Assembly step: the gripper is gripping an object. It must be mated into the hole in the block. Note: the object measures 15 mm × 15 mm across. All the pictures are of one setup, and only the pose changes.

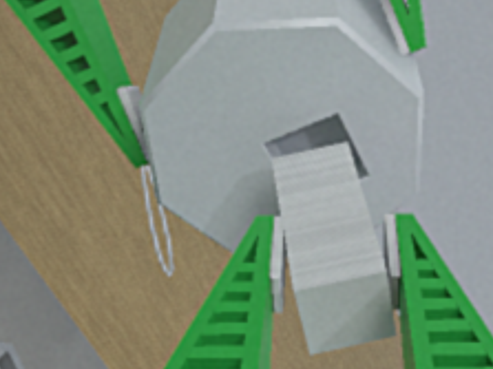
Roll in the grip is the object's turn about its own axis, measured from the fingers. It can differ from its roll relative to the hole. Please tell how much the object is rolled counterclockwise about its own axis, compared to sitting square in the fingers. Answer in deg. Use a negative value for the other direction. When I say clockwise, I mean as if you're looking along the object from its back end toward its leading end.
+8
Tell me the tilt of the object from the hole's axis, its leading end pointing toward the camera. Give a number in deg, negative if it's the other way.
+2
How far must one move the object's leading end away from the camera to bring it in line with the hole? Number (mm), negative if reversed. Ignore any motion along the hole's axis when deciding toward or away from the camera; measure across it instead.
-0.4
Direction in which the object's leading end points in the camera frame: [-0.13, -0.62, 0.77]

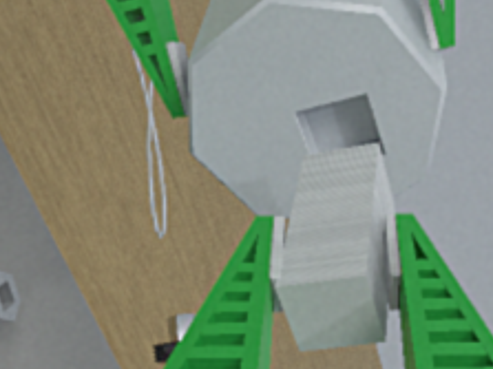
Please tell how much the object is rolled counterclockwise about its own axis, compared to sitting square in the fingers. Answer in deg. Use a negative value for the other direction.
+14
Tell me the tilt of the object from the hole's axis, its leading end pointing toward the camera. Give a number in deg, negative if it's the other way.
+1
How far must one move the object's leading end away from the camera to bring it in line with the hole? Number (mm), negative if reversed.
+4.1
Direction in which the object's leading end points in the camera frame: [0.11, -0.63, 0.77]

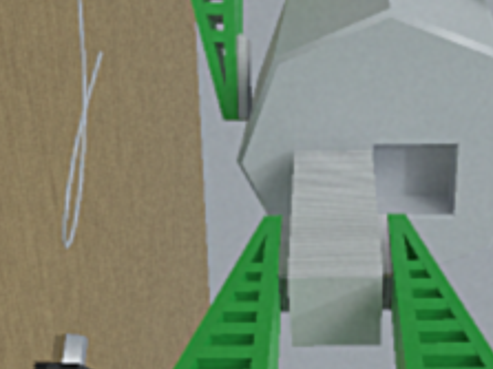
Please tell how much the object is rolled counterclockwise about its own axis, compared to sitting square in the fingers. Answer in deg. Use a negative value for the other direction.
0
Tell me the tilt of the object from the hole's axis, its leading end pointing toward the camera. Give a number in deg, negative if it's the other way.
+4
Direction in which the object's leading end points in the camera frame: [0.00, -0.60, 0.80]

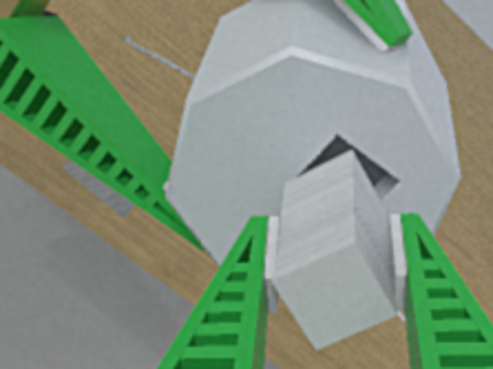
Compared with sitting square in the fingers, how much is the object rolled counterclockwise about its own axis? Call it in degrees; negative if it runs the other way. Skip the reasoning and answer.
+27
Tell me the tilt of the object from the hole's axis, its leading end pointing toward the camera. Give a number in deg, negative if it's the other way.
-7
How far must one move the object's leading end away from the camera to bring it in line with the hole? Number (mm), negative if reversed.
-1.8
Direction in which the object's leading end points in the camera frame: [0.02, -0.47, 0.88]

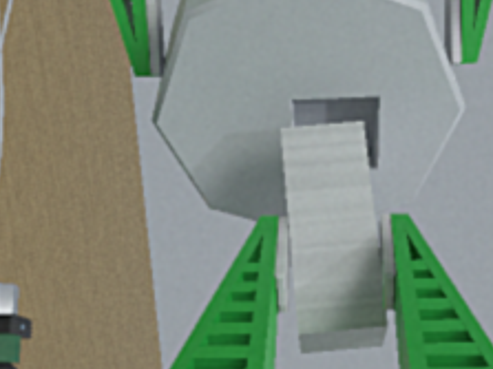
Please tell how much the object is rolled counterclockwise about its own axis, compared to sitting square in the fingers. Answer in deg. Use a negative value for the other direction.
-1
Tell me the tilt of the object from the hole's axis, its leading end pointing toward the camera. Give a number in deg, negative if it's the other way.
+32
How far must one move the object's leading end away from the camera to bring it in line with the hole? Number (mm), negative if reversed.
+1.4
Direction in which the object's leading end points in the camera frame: [-0.09, -0.93, 0.34]

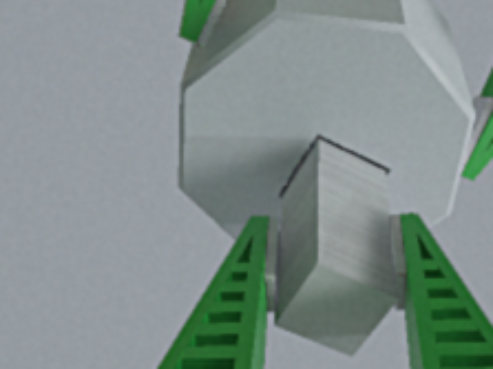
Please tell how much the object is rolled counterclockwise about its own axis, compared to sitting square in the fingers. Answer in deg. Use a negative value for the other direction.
-30
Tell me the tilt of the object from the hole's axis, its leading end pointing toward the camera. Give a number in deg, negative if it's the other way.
0
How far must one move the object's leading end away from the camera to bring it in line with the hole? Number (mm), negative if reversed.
0.0
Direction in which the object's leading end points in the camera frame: [0.01, -0.60, 0.80]

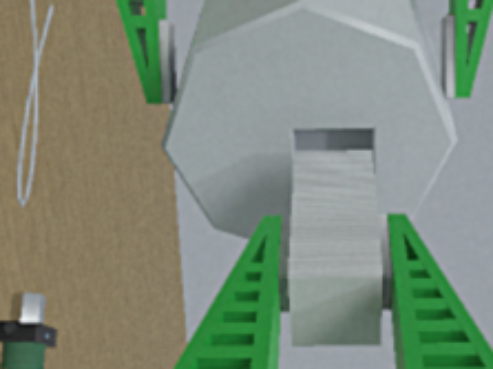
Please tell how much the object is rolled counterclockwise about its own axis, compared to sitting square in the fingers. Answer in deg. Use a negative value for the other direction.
0
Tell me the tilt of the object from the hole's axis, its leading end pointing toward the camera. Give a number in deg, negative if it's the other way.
0
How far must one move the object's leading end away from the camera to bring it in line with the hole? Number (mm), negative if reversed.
0.0
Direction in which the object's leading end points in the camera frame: [0.00, -0.60, 0.80]
